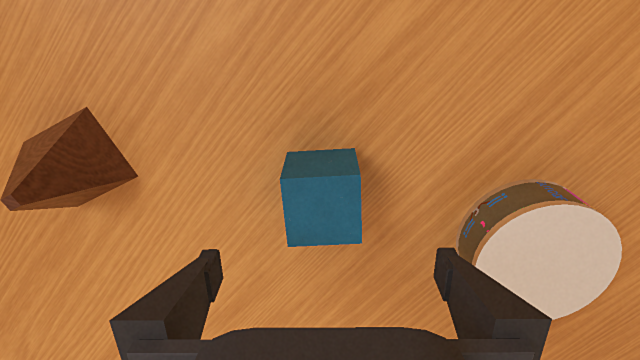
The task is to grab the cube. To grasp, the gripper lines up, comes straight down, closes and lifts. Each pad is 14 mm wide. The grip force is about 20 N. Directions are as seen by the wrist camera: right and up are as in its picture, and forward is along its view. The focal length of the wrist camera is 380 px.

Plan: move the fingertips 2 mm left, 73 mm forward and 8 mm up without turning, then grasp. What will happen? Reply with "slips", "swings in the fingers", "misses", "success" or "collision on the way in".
success
